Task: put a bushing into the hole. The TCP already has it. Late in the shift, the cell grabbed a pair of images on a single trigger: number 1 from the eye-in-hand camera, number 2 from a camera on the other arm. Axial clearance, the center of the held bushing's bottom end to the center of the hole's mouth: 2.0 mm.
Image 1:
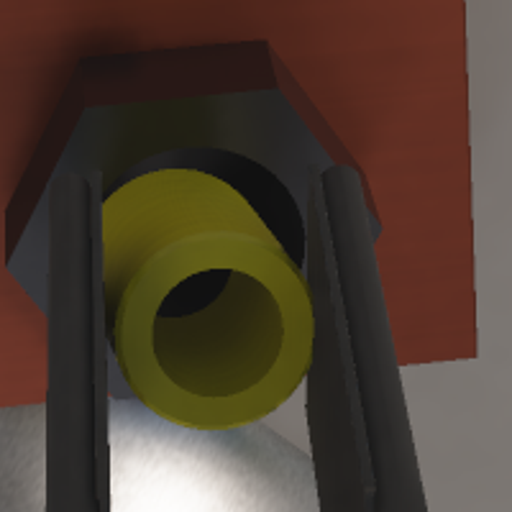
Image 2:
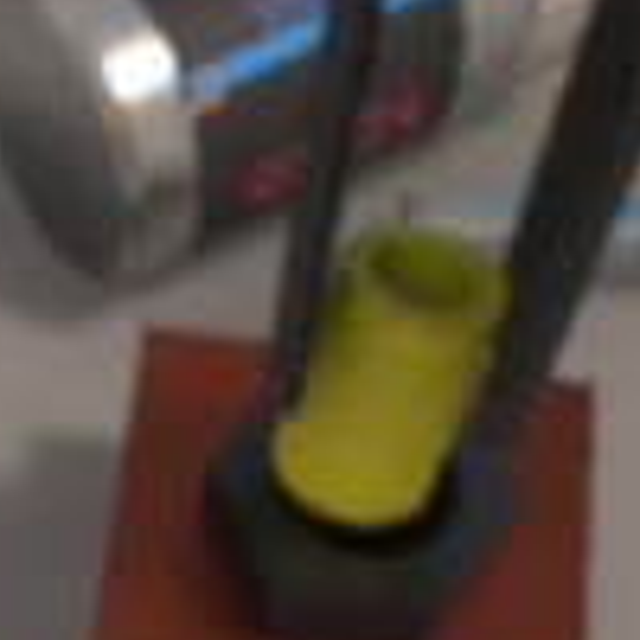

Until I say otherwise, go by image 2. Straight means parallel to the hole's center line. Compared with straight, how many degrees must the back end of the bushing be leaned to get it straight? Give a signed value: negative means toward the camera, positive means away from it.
-13.1°
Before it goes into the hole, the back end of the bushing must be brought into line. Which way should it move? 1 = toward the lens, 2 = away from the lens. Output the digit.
1
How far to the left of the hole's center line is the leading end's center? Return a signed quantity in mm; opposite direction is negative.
1.9
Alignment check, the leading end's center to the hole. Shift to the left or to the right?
Right
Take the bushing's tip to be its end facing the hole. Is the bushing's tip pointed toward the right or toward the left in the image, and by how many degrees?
Toward the left, 3.3°
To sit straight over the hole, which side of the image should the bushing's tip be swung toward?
Right
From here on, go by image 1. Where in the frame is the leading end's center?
(174, 259)
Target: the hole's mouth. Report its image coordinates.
(194, 248)
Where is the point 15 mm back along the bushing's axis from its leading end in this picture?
(200, 304)
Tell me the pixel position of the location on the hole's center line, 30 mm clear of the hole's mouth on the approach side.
(224, 423)
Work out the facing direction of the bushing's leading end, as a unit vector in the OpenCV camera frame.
[-0.15, -0.19, 0.97]
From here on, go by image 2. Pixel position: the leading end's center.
(351, 464)
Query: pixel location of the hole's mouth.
(366, 479)
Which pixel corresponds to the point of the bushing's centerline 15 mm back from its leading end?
(397, 349)
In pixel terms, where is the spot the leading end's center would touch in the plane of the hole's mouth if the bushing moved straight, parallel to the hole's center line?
(347, 475)
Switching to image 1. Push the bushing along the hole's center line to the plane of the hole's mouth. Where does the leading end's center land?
(172, 249)
